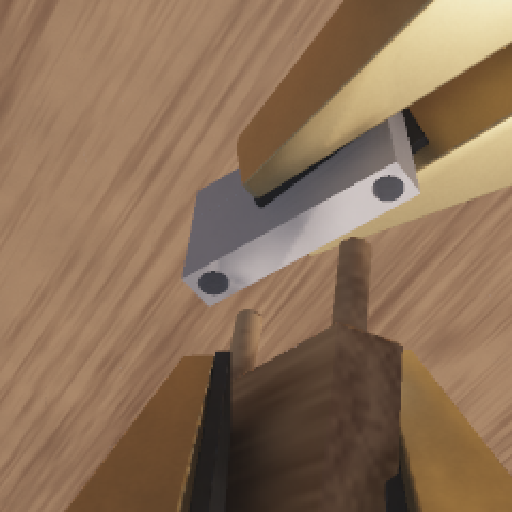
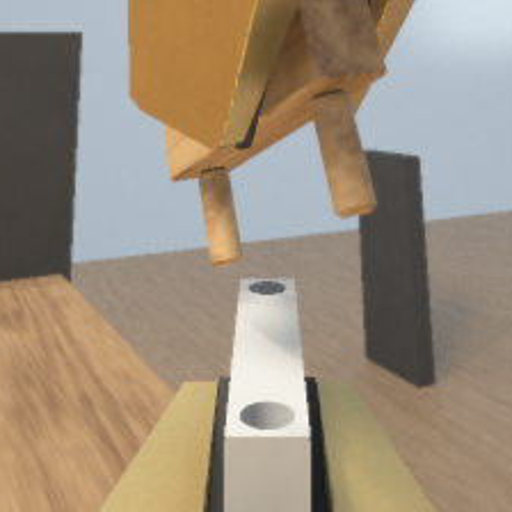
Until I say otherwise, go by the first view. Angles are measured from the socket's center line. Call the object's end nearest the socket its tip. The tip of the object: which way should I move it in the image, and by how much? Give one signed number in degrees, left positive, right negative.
8.9°
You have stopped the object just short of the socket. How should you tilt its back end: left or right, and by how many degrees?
Right, 8.9°
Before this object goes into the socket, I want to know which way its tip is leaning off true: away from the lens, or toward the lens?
Toward the lens
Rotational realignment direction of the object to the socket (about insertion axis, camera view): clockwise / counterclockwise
clockwise
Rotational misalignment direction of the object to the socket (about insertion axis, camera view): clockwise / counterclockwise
counterclockwise
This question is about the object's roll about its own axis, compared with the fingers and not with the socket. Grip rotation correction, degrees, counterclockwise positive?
+27.4°
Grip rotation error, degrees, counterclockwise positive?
-27.4°
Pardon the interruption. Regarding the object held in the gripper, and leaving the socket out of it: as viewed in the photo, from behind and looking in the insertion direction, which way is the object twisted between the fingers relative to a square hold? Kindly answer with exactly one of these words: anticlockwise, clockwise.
clockwise
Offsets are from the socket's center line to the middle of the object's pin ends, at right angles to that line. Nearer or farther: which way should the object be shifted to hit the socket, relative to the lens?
Farther
